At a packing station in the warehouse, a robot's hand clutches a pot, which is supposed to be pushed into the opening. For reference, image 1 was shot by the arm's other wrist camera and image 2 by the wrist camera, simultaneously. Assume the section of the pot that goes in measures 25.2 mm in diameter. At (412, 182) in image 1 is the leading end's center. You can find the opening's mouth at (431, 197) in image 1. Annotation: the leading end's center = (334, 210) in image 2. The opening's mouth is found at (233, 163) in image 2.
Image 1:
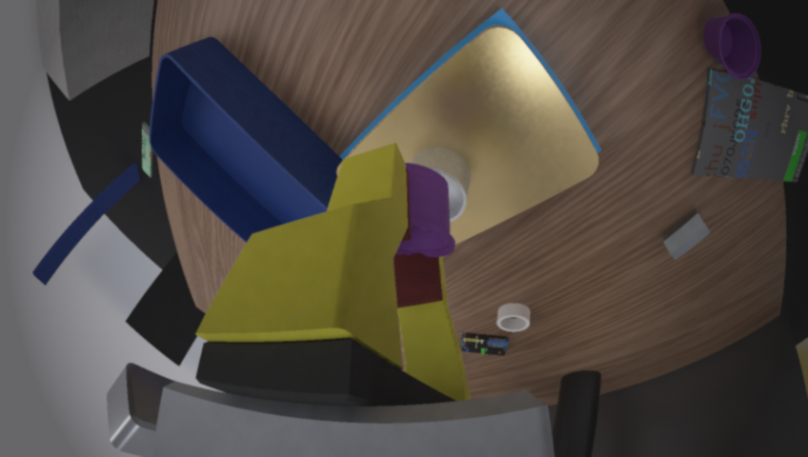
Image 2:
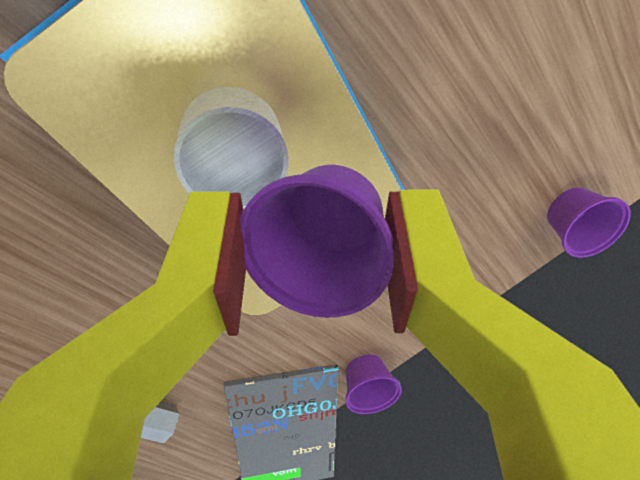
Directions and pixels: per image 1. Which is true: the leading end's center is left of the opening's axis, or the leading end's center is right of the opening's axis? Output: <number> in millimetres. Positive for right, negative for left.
-9
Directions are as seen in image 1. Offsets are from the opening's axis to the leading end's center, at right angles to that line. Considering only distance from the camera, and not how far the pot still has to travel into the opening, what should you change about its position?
Move it farther from the camera
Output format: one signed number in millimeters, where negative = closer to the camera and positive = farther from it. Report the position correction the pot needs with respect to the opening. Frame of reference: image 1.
24
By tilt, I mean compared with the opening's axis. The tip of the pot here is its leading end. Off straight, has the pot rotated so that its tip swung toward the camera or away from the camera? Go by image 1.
Toward the camera
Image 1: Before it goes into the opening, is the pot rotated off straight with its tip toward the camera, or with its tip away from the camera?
It's rotated with its tip toward the camera.
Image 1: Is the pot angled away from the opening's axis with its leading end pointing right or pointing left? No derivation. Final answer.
left
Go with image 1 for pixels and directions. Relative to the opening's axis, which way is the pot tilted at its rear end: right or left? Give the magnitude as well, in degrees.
9° right
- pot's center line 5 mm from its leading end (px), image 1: (410, 195)
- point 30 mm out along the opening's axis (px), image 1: (415, 243)
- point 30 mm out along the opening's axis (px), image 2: (236, 216)
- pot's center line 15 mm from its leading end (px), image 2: (320, 238)
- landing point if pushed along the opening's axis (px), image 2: (316, 169)
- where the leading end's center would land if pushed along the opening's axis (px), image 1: (427, 149)
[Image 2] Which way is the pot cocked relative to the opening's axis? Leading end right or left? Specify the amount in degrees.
25° right
